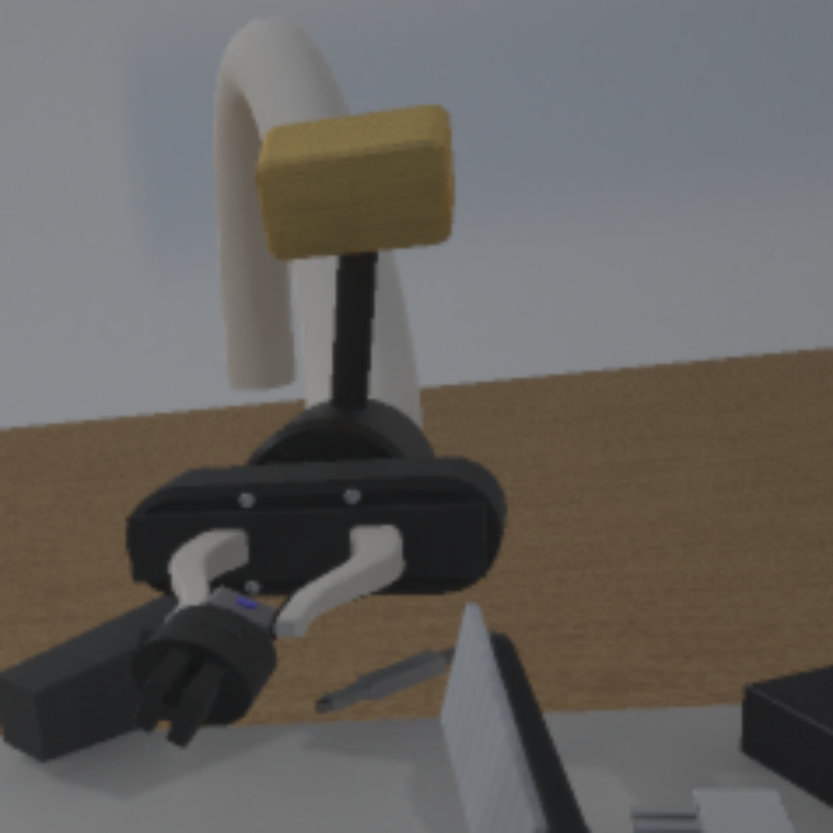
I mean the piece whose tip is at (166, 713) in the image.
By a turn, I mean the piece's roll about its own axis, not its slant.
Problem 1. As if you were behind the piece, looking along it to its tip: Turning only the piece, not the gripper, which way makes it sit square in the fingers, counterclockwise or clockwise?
clockwise
